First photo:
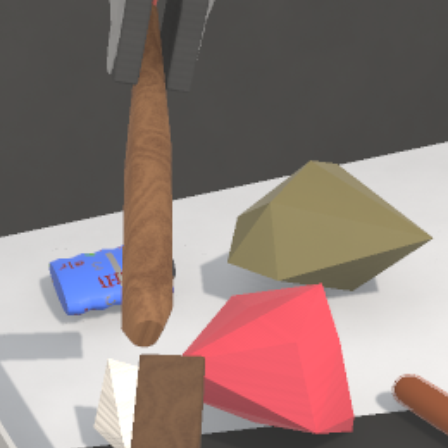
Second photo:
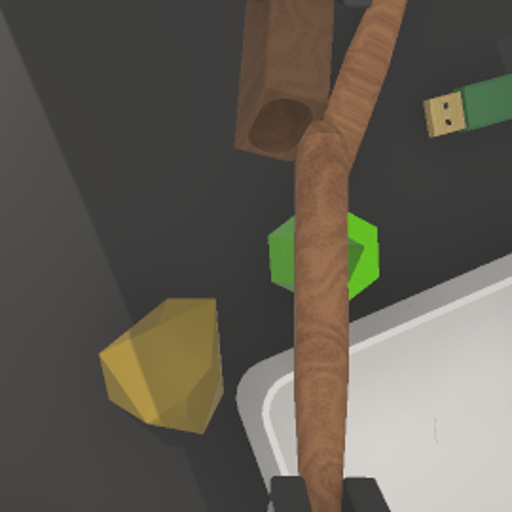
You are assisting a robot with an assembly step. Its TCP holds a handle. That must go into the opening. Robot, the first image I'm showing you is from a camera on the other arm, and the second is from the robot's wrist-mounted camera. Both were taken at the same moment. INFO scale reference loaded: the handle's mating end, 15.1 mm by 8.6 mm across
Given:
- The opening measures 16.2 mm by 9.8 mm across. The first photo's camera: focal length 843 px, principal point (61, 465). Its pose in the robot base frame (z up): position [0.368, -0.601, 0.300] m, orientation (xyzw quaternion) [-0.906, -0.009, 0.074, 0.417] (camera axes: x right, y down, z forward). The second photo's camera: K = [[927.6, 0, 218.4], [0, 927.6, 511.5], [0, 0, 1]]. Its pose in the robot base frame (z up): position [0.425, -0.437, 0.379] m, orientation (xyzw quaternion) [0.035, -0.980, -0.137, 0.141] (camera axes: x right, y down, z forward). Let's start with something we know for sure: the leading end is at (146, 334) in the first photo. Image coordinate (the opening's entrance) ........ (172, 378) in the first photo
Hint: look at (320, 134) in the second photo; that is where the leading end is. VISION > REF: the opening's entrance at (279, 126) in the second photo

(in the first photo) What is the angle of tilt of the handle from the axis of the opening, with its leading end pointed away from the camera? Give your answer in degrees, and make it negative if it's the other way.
-4

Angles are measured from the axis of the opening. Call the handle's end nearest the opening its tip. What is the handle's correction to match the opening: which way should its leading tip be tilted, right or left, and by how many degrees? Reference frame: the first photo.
Left, 4 degrees

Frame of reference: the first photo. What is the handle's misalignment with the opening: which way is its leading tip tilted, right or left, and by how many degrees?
Right, 4 degrees

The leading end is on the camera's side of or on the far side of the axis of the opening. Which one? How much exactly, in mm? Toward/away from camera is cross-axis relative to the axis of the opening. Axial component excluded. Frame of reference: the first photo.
camera's side, 7.3 mm

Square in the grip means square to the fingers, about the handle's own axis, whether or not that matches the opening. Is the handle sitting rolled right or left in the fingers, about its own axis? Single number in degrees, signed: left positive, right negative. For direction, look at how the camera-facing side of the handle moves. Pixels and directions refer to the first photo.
0

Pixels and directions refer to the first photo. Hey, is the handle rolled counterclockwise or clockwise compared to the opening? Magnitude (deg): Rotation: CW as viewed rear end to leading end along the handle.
counterclockwise, 15 deg
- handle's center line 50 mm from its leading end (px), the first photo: (147, 142)
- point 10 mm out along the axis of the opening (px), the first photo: (176, 334)
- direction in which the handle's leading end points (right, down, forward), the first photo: [-0.05, 0.90, -0.43]
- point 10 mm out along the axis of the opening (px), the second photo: (276, 174)
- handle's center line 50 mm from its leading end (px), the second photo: (320, 408)
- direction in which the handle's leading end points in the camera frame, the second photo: [0.02, -0.99, 0.14]
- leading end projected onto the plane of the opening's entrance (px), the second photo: (322, 108)
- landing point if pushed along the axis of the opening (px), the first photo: (144, 358)

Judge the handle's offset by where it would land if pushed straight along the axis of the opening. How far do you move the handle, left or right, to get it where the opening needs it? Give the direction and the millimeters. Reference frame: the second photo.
7.5 mm left
